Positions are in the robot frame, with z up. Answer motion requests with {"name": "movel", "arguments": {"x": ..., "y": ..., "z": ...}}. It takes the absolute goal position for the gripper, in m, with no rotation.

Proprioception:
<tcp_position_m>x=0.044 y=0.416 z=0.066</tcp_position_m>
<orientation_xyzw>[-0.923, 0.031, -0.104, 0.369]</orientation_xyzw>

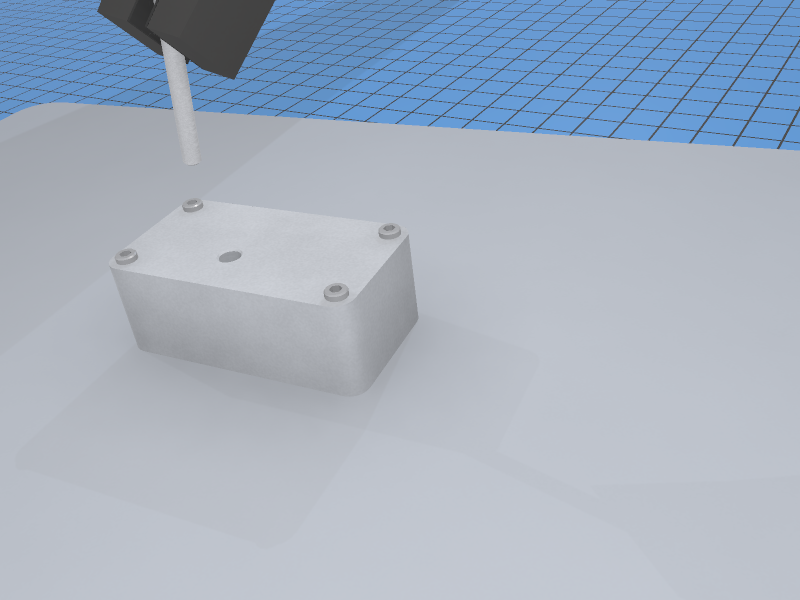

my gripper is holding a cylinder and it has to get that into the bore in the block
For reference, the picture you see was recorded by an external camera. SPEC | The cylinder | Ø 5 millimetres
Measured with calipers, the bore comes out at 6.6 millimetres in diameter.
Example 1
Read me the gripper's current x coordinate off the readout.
0.044 m
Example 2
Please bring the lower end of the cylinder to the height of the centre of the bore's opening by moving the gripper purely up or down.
{"name": "movel", "arguments": {"x": 0.044, "y": 0.416, "z": 0.035}}
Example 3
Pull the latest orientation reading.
[-0.923, 0.031, -0.104, 0.369]
